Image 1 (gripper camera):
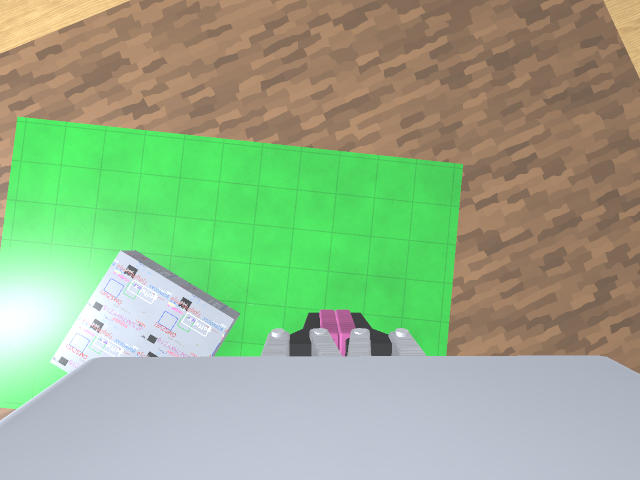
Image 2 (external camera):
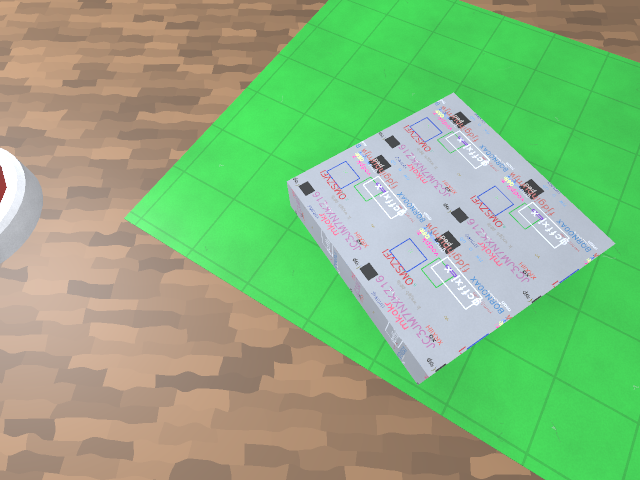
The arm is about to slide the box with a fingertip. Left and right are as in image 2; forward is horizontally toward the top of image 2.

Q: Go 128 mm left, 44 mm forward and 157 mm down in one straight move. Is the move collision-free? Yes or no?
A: Yes
